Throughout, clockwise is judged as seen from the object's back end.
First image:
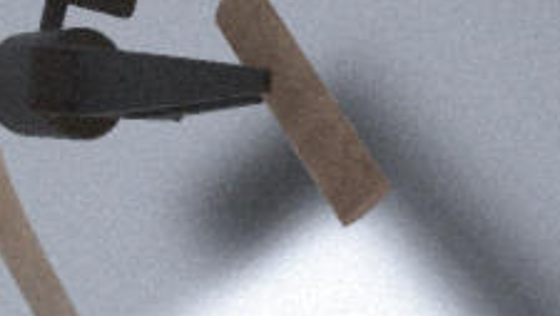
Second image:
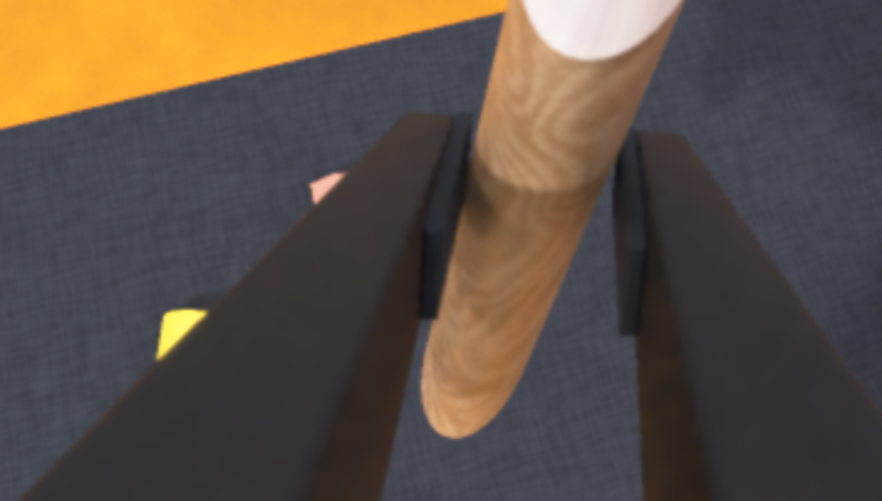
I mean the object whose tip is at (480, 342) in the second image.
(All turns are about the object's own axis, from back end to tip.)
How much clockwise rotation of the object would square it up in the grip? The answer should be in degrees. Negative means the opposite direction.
-14.7
